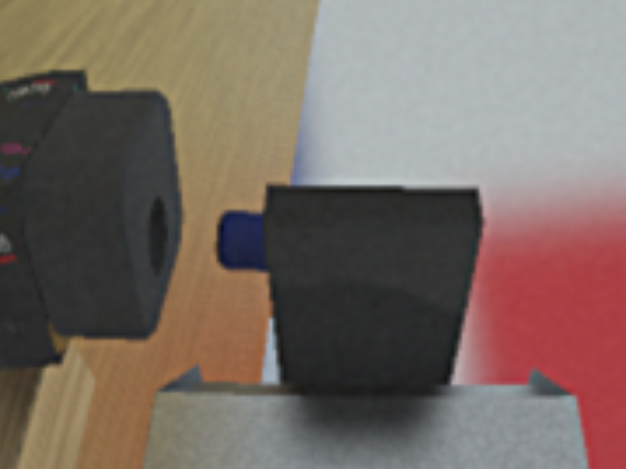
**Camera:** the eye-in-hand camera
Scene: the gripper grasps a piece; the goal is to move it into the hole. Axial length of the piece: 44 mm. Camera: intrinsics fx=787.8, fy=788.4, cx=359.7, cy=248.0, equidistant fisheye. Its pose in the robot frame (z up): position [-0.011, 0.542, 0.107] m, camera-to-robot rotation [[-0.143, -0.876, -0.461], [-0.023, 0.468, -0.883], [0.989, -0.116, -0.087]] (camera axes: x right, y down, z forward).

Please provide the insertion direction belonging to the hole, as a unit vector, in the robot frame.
[0.16, 0.03, -0.99]

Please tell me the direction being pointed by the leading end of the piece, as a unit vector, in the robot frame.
[0.21, 0.04, -0.98]

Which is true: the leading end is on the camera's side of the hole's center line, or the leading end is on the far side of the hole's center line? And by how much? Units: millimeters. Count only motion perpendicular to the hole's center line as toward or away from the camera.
Unclear from this view: somewhere between 1.0 mm to the far side and 13.0 mm to the far side. I'd look again from closer, or from another side.

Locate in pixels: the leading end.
x=219, y=239

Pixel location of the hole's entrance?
x=158, y=236

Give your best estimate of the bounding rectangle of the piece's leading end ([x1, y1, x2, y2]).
[215, 216, 222, 262]

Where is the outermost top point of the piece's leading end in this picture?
x=220, y=216

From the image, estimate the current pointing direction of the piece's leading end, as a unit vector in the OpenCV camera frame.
[-1.00, -0.05, -0.04]

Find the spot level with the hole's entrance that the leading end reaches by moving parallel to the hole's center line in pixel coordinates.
x=161, y=238

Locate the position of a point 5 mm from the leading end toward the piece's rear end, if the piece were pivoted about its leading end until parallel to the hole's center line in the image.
x=244, y=239
